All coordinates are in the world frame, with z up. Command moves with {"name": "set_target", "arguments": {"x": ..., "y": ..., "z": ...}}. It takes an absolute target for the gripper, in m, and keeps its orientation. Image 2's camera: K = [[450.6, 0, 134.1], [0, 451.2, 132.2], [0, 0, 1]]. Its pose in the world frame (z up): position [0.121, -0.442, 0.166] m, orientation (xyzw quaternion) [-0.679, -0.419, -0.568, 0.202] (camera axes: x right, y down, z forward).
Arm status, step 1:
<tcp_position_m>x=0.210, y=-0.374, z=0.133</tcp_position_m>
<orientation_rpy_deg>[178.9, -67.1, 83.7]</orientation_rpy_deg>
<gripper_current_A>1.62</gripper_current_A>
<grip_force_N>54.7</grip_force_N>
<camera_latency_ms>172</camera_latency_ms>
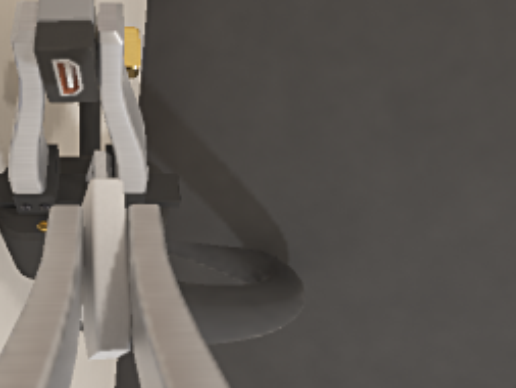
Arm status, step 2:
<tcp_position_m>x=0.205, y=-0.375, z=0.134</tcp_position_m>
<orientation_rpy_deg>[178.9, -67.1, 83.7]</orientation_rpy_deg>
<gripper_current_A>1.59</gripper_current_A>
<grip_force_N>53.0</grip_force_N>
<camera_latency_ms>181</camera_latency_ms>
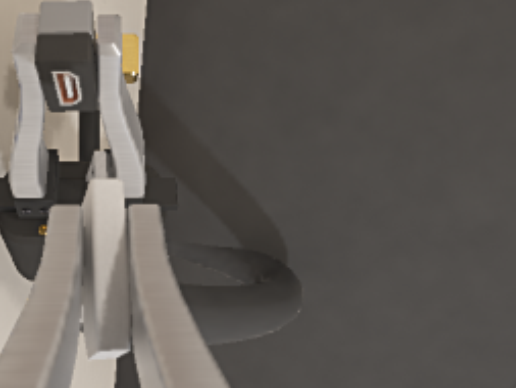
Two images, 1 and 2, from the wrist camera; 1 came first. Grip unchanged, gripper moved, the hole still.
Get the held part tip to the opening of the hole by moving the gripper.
{"name": "set_target", "arguments": {"x": 0.197, "y": -0.356, "z": 0.116}}
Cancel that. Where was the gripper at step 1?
x=0.210, y=-0.374, z=0.133
